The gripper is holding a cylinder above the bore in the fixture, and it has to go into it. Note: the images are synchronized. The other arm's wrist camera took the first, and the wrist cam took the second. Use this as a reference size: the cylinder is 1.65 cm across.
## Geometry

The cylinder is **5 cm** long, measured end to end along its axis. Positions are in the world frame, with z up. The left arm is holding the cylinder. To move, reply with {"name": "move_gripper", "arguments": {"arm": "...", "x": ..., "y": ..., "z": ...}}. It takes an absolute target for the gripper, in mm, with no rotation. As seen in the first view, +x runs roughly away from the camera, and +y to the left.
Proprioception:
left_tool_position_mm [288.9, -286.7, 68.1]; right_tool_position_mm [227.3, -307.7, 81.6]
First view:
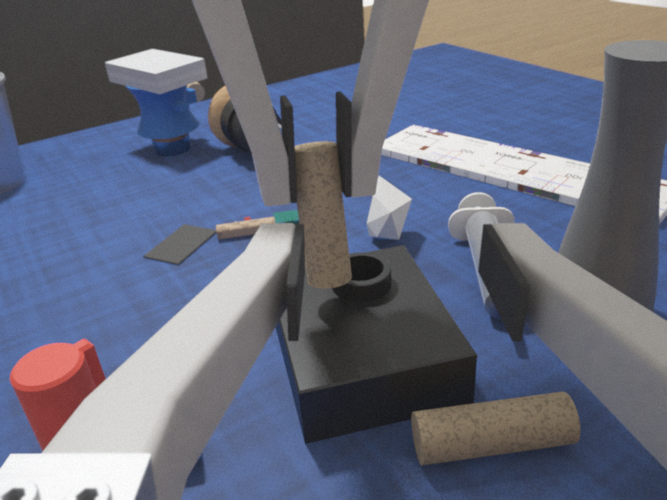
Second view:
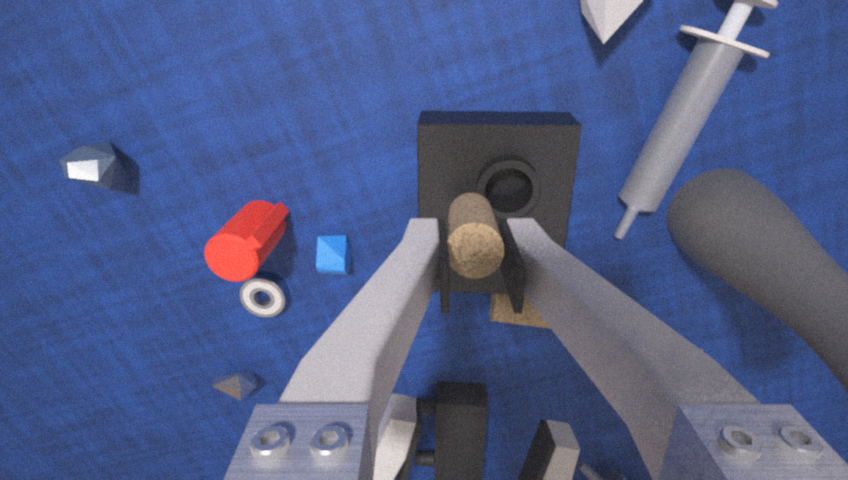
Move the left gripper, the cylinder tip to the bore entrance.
{"name": "move_gripper", "arguments": {"arm": "left", "x": 300.3, "y": -298.6, "z": 64.8}}
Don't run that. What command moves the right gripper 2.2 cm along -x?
{"name": "move_gripper", "arguments": {"arm": "right", "x": 205.3, "y": -307.7, "z": 81.6}}
